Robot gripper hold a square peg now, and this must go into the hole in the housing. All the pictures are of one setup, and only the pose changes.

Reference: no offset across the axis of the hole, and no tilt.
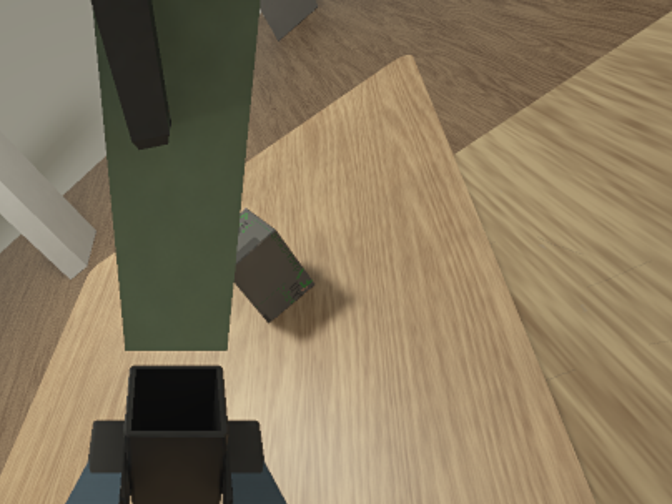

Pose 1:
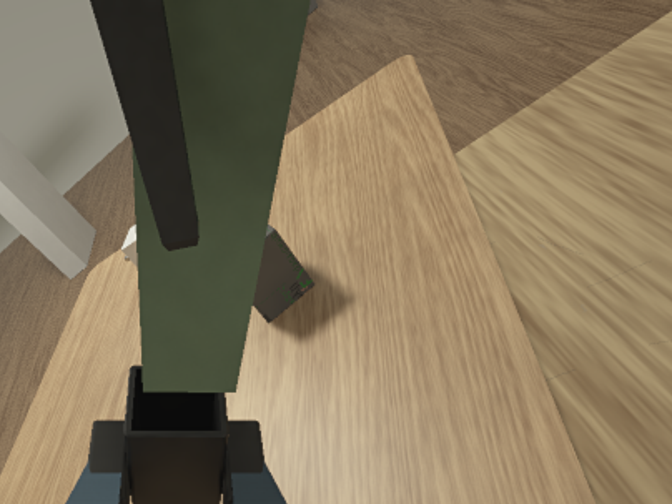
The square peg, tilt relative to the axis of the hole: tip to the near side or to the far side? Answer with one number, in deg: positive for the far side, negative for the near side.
7
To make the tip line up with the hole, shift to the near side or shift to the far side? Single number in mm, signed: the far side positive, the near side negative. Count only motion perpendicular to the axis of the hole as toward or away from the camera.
-1.3
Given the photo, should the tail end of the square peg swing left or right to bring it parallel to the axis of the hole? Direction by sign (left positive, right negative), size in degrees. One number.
1
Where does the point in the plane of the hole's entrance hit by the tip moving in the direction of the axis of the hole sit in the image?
(188, 393)

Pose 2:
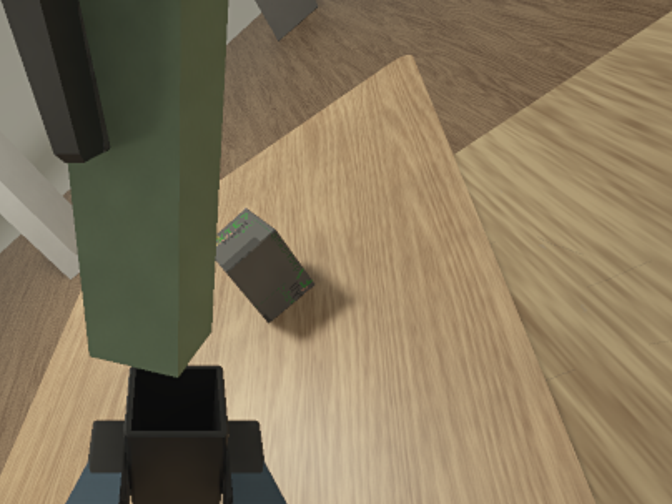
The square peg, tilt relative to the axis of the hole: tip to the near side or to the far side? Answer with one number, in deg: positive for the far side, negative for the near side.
-10
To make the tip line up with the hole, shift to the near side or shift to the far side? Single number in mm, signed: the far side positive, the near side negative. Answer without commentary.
0.5
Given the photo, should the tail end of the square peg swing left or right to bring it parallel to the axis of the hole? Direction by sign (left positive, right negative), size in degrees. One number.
1
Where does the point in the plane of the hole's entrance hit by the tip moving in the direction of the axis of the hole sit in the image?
(155, 399)

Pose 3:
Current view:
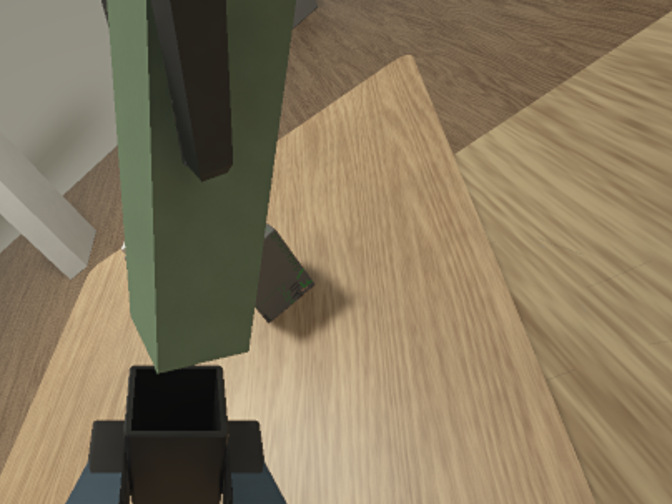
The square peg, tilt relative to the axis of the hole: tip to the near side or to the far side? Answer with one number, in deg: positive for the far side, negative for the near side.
-1
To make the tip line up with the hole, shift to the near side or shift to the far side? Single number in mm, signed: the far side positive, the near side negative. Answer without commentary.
-1.1
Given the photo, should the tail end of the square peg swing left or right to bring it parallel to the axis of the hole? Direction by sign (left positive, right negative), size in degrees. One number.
0
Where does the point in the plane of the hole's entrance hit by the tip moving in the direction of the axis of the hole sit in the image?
(186, 394)

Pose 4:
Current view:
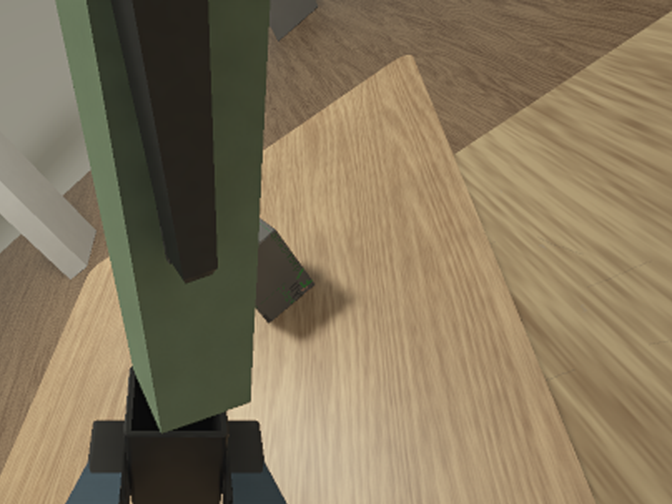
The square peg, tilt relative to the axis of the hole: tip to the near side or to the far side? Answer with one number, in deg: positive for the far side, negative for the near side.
4
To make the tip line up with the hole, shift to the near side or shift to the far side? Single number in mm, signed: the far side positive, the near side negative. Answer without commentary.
5.6
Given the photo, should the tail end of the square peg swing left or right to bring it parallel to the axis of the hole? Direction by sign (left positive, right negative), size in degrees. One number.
-4
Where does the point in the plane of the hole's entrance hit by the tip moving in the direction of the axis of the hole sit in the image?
(188, 415)

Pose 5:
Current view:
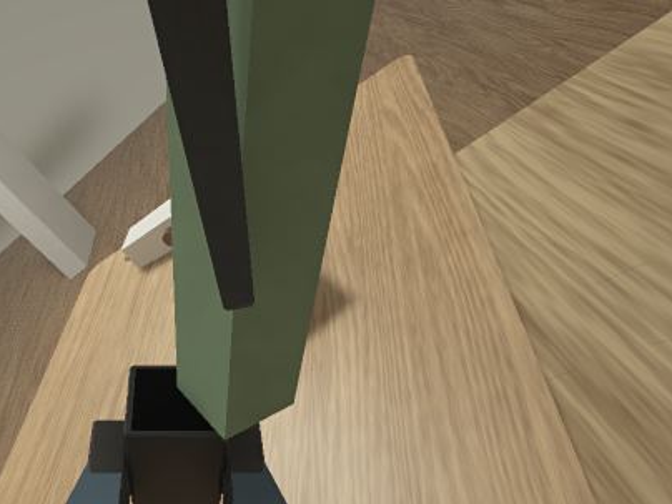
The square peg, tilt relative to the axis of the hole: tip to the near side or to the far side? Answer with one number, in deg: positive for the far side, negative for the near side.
0
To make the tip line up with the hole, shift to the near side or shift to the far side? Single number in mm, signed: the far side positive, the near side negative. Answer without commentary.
-1.3
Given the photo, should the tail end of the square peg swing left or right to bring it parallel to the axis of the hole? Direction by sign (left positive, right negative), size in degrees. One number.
-2
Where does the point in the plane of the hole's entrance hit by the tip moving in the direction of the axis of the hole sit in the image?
(234, 396)

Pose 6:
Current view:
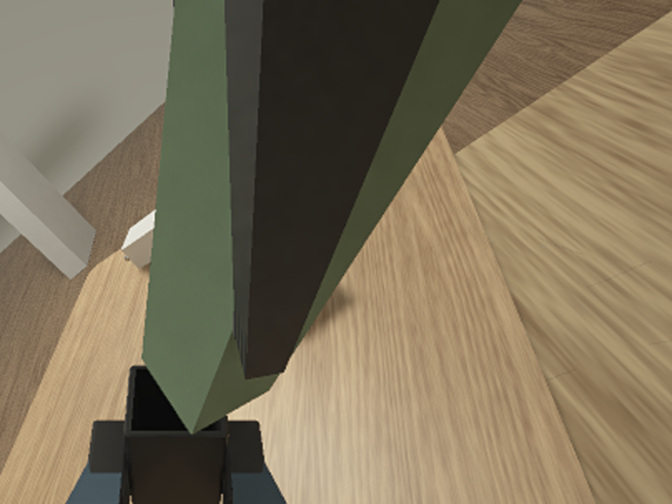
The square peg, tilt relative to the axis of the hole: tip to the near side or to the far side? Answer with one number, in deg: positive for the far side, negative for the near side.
19
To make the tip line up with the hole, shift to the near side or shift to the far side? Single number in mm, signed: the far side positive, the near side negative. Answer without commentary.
5.8
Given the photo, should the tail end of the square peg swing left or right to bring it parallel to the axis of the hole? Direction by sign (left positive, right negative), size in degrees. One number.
7
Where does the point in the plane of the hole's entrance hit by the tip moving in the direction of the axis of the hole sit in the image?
(202, 416)

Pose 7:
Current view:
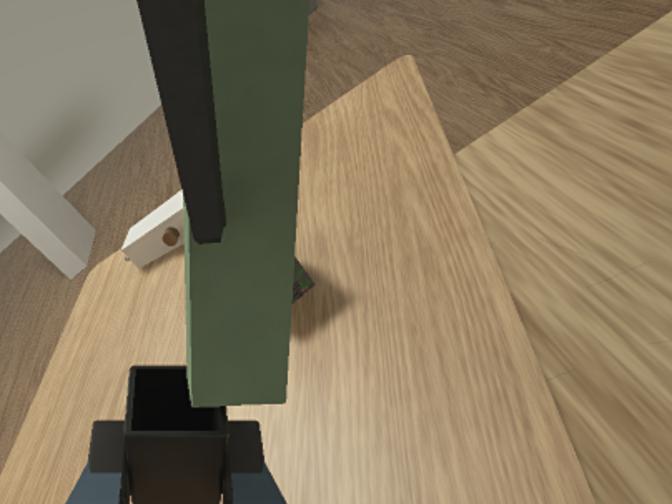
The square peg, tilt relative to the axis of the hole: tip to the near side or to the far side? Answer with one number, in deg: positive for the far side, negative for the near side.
-24
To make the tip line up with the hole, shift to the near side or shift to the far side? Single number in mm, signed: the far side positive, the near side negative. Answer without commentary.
1.9
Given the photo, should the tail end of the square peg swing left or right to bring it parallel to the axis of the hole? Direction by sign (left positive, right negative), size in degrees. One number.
-3
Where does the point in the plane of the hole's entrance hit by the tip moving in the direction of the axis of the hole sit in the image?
(230, 406)
